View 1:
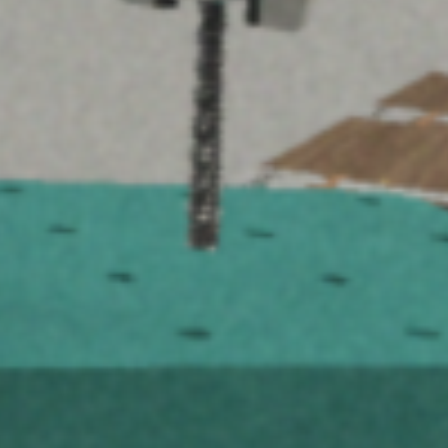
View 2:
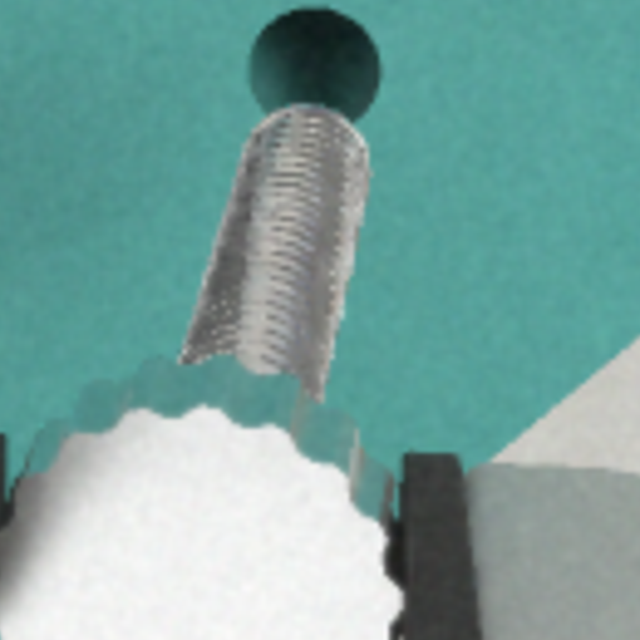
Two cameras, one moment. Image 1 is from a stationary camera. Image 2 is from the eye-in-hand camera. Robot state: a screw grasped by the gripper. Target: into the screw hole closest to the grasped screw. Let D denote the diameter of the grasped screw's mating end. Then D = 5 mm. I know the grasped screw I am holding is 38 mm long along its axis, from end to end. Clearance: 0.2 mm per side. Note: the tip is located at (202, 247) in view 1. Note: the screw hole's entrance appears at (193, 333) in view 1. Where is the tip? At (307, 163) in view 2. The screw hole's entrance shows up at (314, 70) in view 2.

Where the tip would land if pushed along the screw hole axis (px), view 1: (193, 332)
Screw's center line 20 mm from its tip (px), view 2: (255, 360)
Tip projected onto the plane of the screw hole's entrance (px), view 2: (314, 66)
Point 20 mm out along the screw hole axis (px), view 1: (207, 189)
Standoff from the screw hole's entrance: 12 mm
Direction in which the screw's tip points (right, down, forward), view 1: [-0.05, 1.00, 0.03]
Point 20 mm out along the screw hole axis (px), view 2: (302, 243)
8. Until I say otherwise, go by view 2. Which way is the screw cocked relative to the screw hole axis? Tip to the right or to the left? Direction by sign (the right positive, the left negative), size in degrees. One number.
4
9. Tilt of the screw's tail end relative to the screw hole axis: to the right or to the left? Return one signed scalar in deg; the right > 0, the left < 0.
-4
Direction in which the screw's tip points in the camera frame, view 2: [0.14, -0.18, 0.97]
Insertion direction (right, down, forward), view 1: [-0.11, 0.99, 0.06]
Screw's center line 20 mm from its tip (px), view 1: (209, 102)
